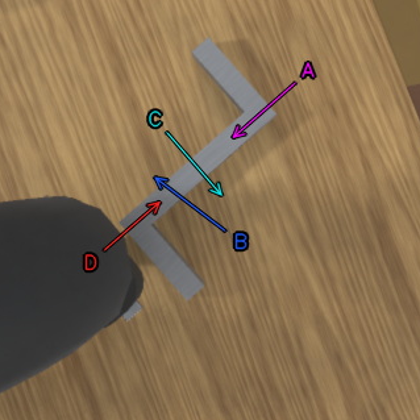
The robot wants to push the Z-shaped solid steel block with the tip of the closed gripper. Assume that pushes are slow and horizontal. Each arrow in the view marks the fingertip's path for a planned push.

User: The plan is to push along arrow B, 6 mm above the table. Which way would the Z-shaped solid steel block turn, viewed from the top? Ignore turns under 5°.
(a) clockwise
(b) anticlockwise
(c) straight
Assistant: a
